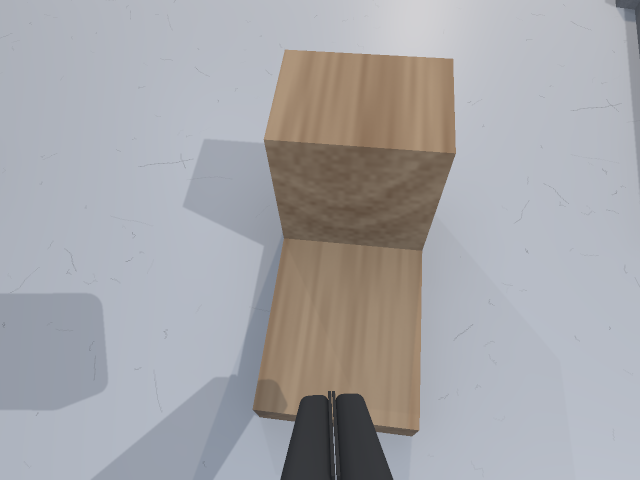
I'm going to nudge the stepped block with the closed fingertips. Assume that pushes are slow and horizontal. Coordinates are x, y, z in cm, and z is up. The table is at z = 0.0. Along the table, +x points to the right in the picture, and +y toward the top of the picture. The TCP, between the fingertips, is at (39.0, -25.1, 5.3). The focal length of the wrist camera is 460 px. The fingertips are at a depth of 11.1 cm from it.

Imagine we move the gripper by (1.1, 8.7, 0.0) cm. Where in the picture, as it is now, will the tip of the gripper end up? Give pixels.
(361, 135)

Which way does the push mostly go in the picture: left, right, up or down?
up

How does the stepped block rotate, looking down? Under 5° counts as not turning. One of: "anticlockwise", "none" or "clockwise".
none
